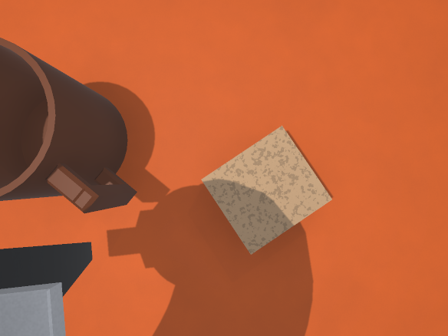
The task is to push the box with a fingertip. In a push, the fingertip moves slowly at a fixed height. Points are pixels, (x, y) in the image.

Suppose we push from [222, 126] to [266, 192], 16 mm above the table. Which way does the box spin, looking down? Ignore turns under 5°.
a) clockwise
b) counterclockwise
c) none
c
